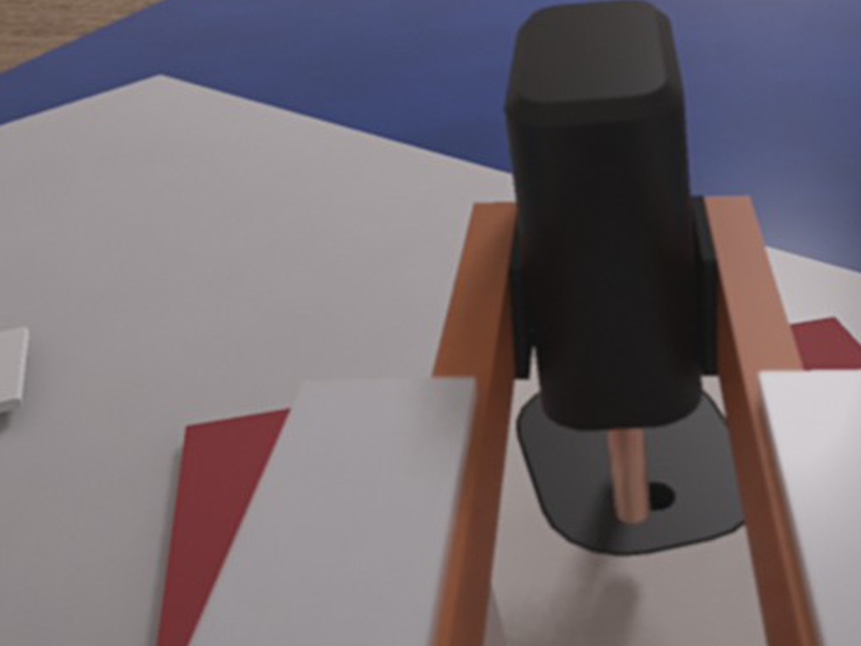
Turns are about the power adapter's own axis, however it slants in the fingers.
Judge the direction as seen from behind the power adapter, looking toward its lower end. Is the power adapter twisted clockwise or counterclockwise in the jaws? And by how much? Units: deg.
0°
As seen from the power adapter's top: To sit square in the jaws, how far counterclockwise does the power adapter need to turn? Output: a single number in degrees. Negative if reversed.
0
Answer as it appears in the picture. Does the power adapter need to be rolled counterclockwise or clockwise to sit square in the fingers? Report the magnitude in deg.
0°
